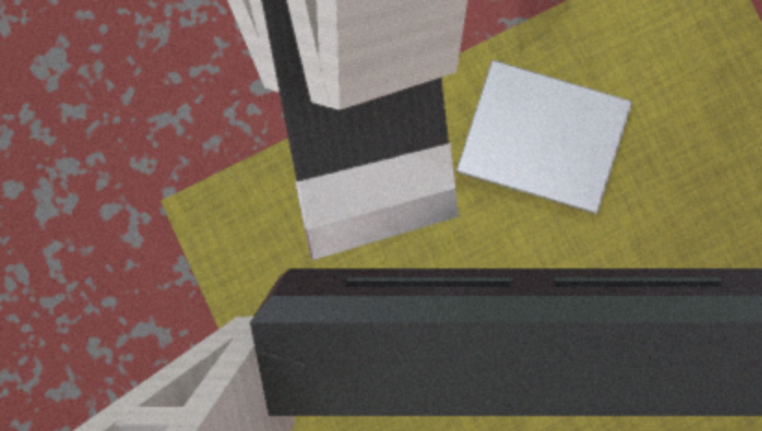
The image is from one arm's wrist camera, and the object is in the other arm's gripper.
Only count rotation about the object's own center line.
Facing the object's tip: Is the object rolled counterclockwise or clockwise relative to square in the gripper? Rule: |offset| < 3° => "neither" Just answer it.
counterclockwise
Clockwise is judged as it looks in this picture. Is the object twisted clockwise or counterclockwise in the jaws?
clockwise
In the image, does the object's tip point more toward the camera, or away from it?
away
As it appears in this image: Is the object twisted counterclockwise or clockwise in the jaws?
clockwise
